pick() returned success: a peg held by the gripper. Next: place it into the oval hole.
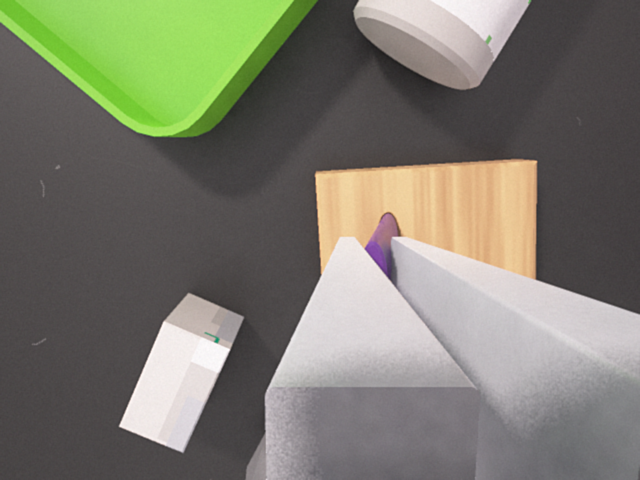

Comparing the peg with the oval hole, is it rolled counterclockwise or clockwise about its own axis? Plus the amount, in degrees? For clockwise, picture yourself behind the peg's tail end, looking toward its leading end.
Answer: Clockwise, 3°
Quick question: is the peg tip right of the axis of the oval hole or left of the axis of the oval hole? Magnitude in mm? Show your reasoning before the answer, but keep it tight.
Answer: Leading end at (387, 240), oval hole at (389, 241)
Gap along the axis ≈ 1.9 mm
Pushed straight in, it lands at (387, 239)
Its miss has a component of 2.2 px left
Scale that way ≈ 3.0 px/mm
Offset = 2.2 / 3.0 = 0.7 mm
Final answer: Left, 0.7 mm
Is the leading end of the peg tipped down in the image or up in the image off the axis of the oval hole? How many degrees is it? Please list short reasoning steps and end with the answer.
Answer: Leading end at (387, 240)
30 mm back along its center line: (381, 257)
If it were straight, that would be at (401, 260)
The difference has a component of 3.0 px up in the image
At about 3.56 px/mm, that's 3.0 / 3.56 = 0.8 mm
Its tail end leans asin(0.8 / 30) = 2° that way, so its leading end points down in the image
Final answer: Down, 2°
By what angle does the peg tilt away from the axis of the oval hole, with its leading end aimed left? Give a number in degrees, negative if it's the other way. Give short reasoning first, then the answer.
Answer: Leading end at (387, 240)
30 mm back along its center line: (381, 257)
If it were straight, that would be at (401, 260)
The difference has a component of 19.5 px left
At about 3.64 px/mm, that's 19.5 / 3.64 = 5.4 mm
Its tail end leans asin(5.4 / 30) = 10° that way, so its leading end points right
Final answer: -10
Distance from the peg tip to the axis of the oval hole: 0.9 mm
